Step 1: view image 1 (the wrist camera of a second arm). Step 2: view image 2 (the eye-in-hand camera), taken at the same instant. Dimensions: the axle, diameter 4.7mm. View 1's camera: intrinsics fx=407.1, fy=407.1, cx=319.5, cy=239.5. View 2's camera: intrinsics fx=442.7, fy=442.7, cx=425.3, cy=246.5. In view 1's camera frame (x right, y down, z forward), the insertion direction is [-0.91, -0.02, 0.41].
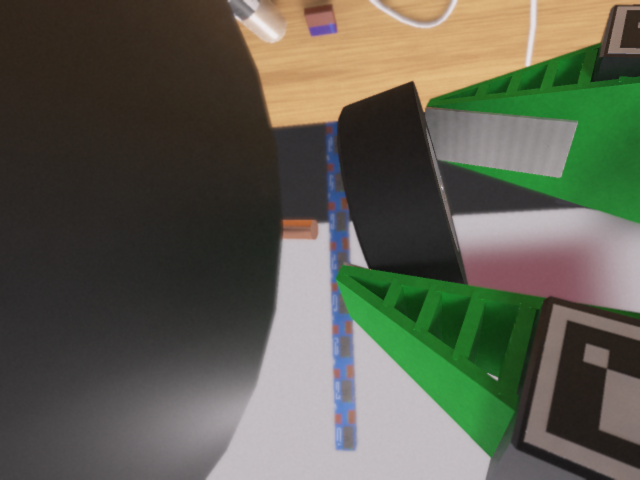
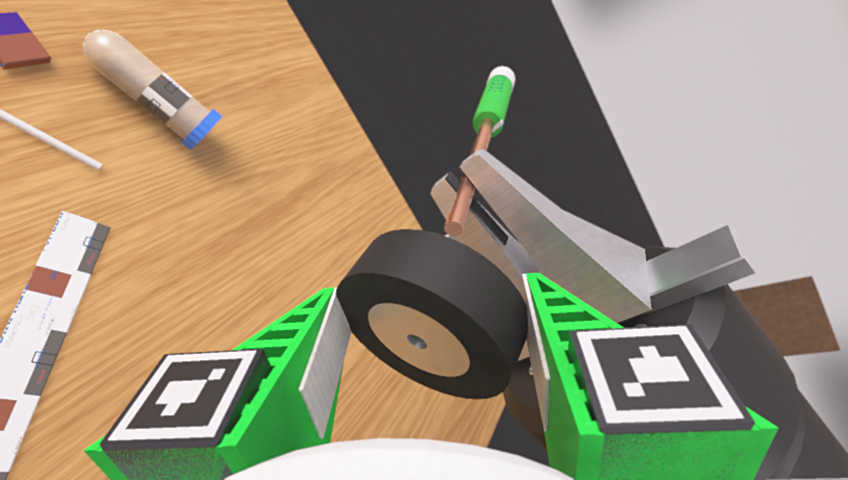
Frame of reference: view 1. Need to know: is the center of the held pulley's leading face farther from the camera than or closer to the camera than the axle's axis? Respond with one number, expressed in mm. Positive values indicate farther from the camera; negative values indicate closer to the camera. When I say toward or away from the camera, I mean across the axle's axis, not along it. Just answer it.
-6
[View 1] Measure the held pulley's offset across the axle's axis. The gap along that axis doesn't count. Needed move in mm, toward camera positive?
-6 mm
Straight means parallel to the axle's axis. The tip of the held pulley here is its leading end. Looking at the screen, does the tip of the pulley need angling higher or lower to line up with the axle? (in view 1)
Higher
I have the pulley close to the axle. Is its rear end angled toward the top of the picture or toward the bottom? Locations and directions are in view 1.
Top
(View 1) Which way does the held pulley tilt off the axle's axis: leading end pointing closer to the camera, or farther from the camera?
closer
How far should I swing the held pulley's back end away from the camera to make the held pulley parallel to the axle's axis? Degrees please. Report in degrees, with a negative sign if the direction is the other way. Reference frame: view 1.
-4.6
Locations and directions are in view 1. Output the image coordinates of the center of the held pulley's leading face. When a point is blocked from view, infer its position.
(374, 208)
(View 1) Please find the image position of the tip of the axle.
(314, 229)
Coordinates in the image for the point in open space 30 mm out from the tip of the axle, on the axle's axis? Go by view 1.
(447, 231)
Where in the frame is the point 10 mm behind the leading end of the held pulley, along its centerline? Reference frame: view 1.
(422, 195)
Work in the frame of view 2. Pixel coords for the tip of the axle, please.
(453, 228)
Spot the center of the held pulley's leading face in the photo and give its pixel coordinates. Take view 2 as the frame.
(444, 294)
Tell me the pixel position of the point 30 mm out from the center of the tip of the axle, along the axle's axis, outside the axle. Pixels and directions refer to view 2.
(425, 316)
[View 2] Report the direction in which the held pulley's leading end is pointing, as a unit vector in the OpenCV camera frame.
[0.45, -0.67, 0.59]
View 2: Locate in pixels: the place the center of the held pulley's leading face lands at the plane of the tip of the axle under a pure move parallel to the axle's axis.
(456, 251)
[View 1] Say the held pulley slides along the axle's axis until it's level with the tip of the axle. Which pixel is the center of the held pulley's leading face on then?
(303, 209)
